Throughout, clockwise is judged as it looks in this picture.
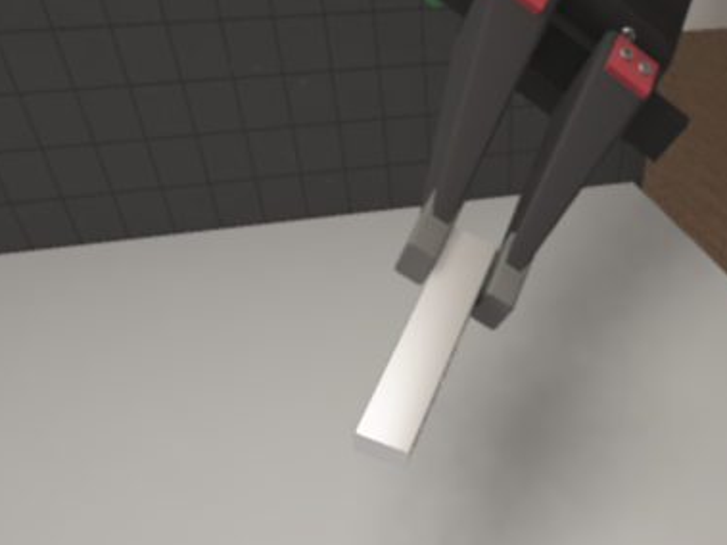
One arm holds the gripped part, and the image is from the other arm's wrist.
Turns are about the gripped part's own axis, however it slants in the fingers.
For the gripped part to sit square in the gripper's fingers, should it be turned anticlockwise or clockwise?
clockwise

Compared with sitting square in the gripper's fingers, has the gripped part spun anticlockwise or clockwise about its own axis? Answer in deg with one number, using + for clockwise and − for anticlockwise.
-13
